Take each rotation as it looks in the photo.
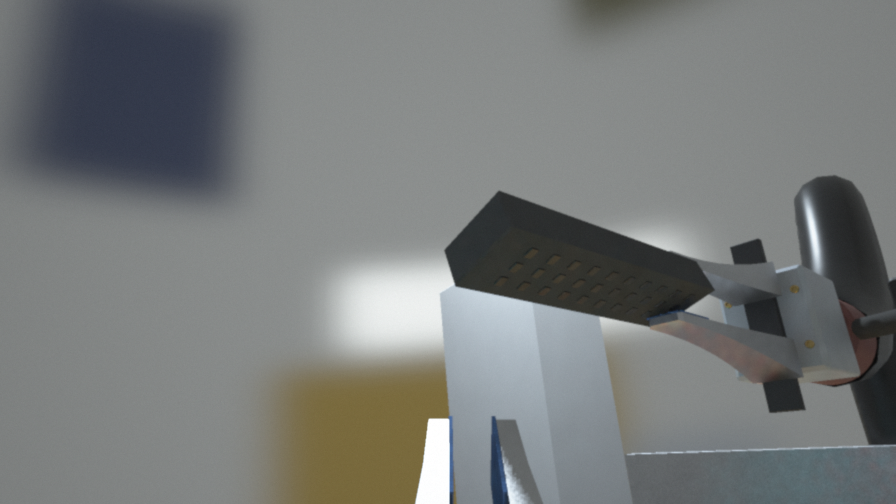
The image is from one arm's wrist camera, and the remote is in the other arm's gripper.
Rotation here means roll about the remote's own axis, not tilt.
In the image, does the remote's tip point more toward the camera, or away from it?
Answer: toward

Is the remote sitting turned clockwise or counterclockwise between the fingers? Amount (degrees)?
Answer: counterclockwise, 20 degrees

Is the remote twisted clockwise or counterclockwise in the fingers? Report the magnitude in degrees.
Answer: counterclockwise, 20 degrees
